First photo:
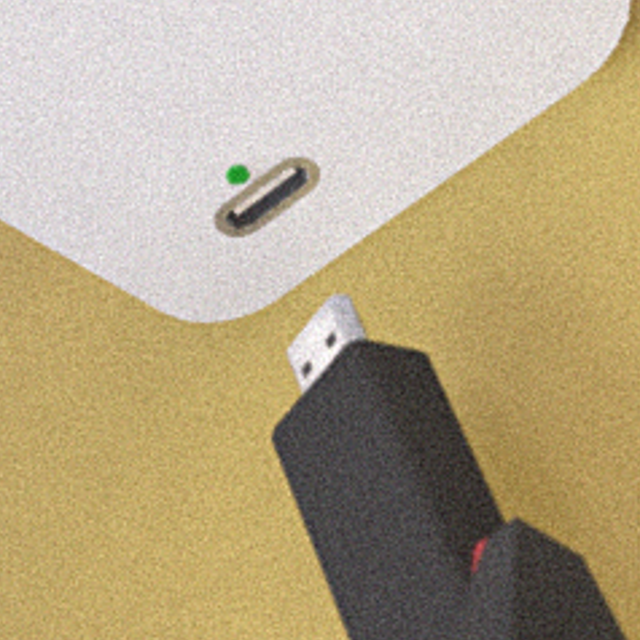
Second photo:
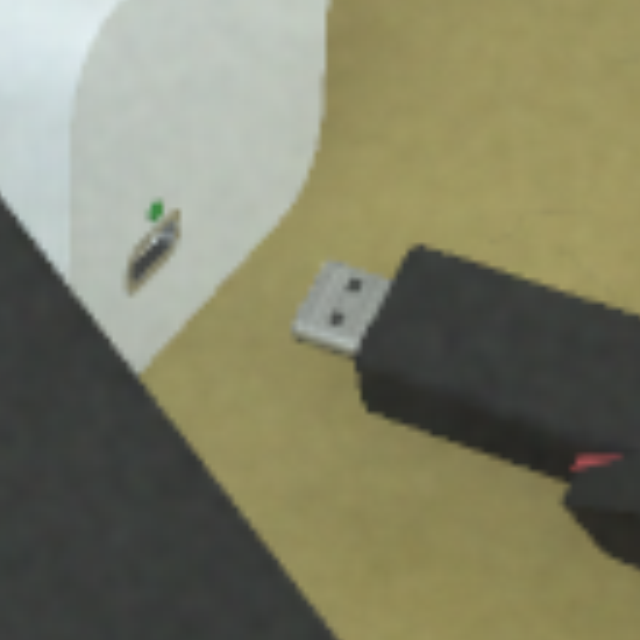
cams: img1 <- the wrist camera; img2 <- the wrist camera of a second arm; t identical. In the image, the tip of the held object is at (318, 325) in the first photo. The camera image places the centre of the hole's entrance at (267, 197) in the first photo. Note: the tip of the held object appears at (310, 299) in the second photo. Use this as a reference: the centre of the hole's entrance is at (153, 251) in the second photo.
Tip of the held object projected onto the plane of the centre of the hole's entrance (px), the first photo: (262, 194)
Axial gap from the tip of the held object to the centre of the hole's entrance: 14.8 mm
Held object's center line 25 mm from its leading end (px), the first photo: (427, 583)
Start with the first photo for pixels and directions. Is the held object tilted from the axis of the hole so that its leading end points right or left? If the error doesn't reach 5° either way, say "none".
none
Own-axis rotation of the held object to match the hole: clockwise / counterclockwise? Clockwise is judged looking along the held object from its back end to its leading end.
Clockwise
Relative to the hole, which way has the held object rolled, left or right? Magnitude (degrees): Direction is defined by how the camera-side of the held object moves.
Left, 21°
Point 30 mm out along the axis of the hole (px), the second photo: (480, 363)
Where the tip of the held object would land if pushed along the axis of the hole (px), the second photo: (153, 245)
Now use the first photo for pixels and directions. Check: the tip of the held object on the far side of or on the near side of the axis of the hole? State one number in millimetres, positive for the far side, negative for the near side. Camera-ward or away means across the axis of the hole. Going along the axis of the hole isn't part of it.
-0.6
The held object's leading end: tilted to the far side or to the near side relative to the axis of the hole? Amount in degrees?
0°
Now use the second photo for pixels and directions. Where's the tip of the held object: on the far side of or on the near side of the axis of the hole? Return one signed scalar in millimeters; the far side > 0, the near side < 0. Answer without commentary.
-0.4
